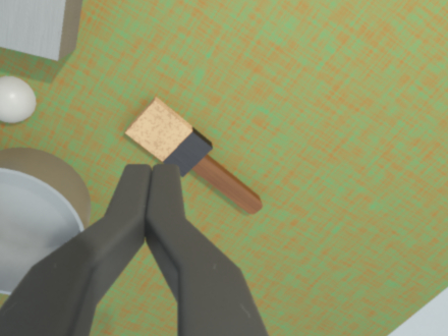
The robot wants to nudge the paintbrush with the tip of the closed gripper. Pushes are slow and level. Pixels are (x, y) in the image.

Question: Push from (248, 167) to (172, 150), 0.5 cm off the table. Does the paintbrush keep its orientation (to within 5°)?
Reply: Yes

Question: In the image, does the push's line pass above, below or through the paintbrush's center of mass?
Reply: Through it

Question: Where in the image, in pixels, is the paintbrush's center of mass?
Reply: (192, 156)

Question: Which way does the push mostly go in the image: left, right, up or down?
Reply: left
